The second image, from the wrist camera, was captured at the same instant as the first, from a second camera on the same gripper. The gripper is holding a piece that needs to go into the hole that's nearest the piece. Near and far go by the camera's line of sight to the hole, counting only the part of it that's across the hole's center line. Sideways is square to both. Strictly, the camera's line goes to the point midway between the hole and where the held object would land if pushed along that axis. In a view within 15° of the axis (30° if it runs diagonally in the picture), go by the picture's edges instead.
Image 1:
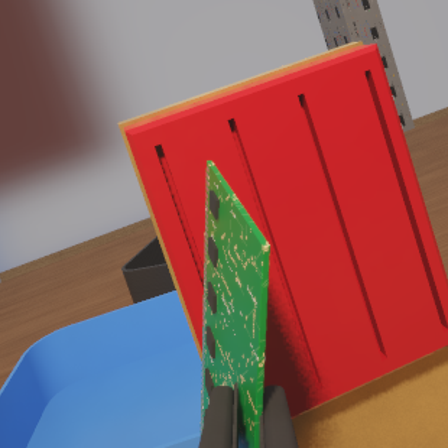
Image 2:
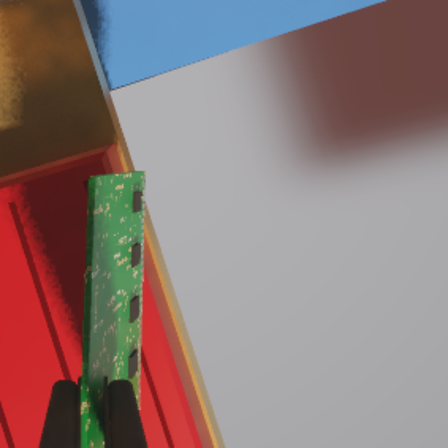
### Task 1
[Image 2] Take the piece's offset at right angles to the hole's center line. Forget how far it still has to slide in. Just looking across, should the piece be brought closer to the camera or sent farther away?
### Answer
farther away
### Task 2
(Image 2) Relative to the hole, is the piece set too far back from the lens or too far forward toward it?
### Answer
Too far forward toward the lens, 4.3 mm.
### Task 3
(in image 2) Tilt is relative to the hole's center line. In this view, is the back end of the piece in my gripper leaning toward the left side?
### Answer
Yes
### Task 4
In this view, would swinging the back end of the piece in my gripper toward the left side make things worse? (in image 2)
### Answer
Yes
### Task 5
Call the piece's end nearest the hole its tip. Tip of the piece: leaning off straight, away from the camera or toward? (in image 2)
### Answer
Away
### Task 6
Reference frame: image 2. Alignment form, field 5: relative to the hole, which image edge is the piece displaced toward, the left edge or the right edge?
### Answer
Right edge
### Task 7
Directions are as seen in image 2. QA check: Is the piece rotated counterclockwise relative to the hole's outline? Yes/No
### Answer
No
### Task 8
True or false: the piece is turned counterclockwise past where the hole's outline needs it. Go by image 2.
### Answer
False
